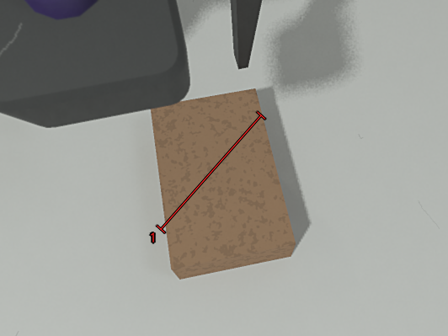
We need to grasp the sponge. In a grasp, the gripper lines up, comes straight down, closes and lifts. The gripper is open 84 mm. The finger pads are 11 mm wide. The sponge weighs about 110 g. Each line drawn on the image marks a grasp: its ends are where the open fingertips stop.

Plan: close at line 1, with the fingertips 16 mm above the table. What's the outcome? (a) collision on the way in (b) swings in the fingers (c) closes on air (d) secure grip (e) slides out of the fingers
a
